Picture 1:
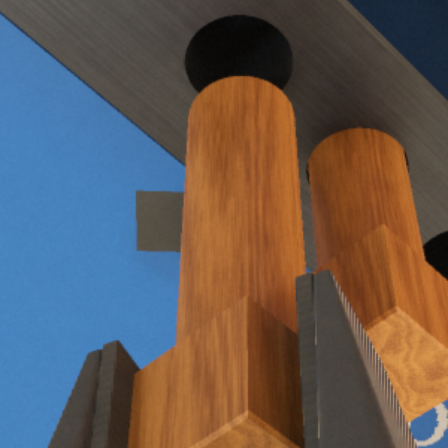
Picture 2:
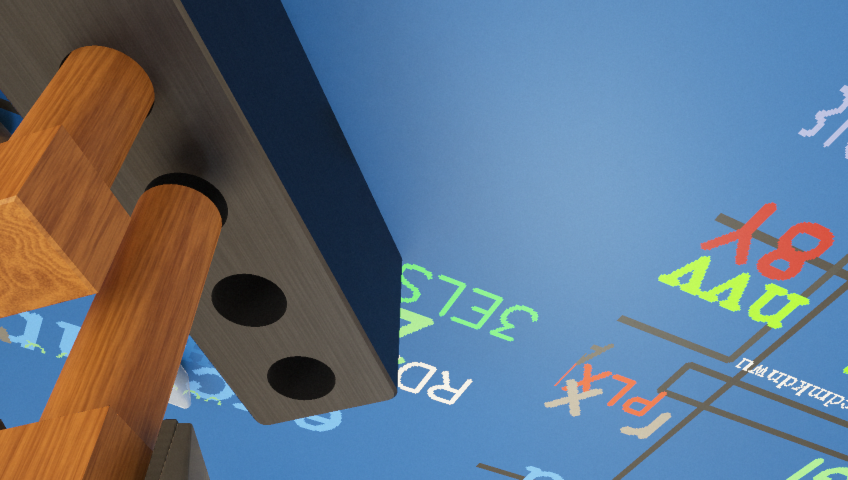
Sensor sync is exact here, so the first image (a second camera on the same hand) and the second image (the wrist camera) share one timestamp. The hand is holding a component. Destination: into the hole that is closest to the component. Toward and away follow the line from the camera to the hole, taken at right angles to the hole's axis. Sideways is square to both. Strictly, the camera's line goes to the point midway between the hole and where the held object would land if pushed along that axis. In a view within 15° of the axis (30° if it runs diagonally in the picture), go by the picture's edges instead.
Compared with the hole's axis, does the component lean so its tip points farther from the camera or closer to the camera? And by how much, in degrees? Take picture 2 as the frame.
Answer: 0°
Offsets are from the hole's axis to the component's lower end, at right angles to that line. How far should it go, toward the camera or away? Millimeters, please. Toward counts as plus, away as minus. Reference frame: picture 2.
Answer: -5.0 mm
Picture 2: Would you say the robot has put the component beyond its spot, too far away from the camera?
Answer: No
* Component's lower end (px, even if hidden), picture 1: (241, 114)
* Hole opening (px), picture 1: (239, 62)
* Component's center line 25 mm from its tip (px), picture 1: (242, 209)
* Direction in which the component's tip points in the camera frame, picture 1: [0.00, -0.59, 0.81]
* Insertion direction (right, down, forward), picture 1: [0.00, -0.59, 0.81]
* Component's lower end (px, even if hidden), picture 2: (181, 212)
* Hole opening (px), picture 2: (185, 206)
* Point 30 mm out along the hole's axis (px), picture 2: (149, 305)
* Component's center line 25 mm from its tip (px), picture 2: (149, 297)
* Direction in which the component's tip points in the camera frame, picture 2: [0.00, -0.65, 0.76]
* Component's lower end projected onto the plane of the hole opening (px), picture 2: (189, 189)
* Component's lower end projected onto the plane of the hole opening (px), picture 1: (241, 88)
